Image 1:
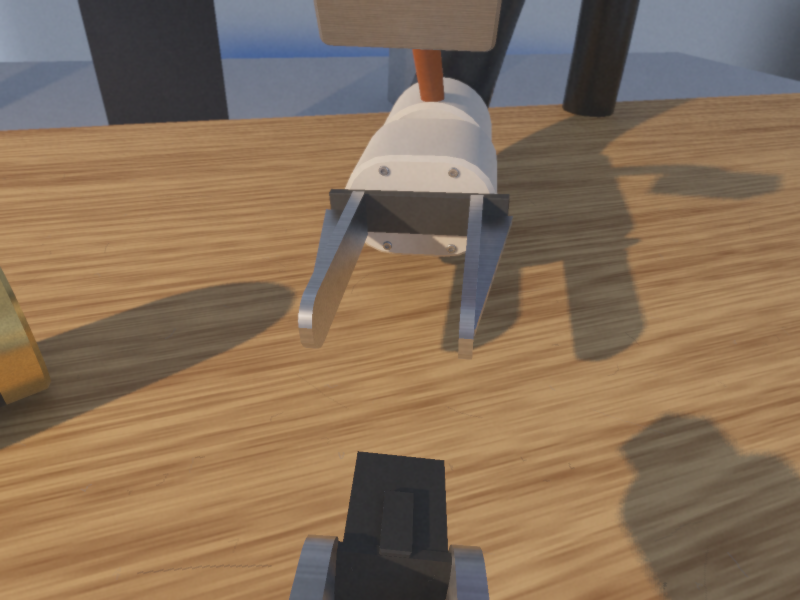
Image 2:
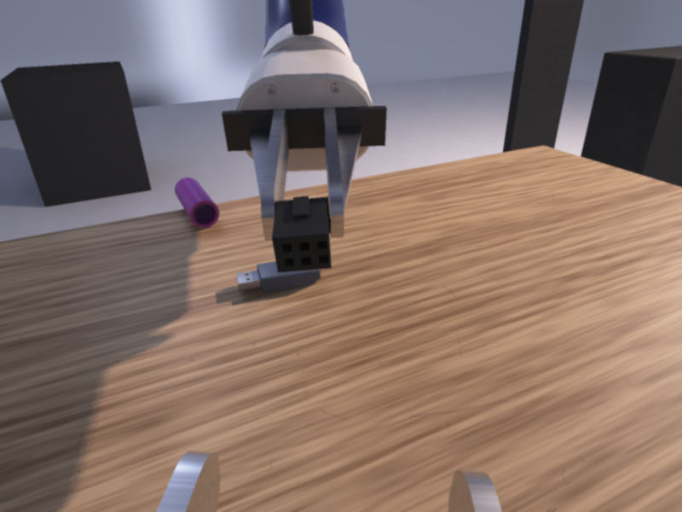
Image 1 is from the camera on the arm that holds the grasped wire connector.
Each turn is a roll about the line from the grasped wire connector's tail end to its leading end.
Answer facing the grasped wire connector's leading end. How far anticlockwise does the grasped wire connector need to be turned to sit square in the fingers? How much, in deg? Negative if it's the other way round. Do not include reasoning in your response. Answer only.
-3
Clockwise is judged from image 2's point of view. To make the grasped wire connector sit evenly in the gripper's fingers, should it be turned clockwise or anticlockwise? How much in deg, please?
3° clockwise
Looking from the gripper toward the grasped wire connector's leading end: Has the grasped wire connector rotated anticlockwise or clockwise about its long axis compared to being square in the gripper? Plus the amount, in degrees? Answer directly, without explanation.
3° clockwise
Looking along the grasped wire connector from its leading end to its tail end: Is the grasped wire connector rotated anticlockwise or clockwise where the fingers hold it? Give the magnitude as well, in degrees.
3° anticlockwise
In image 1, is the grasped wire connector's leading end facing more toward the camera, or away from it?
away
